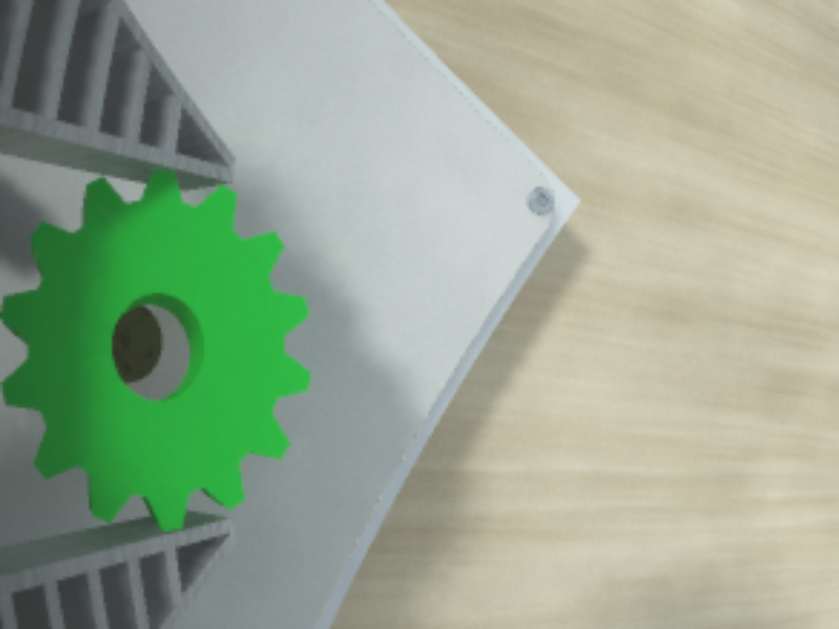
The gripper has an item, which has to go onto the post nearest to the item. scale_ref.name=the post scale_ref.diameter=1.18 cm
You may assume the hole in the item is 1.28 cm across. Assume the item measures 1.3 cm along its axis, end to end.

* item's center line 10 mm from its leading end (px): (155, 348)
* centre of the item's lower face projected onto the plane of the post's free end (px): (148, 353)
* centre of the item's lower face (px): (148, 353)
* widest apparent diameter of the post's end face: 82 px
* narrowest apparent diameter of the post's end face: 70 px

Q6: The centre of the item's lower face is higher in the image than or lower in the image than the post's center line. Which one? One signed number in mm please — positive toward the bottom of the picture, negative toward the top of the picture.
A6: 2

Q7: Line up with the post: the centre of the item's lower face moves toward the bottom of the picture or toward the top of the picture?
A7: up
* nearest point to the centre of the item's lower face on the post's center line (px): (124, 340)
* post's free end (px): (127, 341)
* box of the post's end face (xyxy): [92, 301, 162, 382]

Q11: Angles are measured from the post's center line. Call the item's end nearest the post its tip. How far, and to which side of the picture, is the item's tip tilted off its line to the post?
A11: 7° to the left

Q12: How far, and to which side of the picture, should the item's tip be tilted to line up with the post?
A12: 7° to the right

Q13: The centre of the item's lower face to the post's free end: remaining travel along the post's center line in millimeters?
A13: Unclear when looking along the axis: about 4 to 19 mm. A look from the side would settle it.
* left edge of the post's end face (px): (92, 341)

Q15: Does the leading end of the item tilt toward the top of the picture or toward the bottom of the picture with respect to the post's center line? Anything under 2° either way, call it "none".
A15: down
